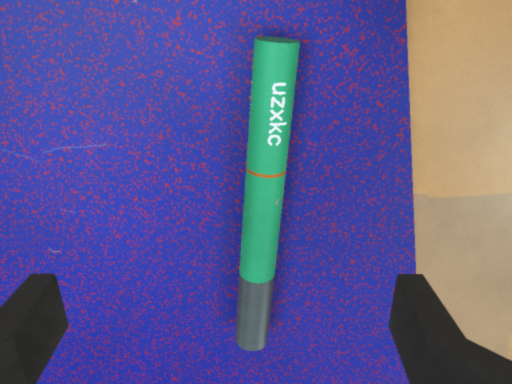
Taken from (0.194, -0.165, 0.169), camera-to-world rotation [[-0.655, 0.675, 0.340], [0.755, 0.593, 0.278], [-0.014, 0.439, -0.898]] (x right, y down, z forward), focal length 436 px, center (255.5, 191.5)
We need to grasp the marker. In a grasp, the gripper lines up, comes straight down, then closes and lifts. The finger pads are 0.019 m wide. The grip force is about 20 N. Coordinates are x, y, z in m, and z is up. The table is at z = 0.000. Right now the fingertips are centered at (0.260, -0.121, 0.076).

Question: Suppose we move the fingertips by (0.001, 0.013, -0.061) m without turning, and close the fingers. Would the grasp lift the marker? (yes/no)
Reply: no

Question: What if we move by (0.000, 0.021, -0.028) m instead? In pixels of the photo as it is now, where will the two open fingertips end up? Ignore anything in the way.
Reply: (149, 280) and (411, 280)

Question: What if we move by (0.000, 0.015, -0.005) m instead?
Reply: (115, 317) and (423, 318)

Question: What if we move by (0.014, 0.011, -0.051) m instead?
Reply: (122, 251) and (349, 251)

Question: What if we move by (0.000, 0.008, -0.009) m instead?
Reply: (99, 296) and (403, 297)

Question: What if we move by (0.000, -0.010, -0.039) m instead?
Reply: (82, 212) and (341, 212)

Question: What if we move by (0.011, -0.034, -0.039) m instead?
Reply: (5, 192) and (269, 191)
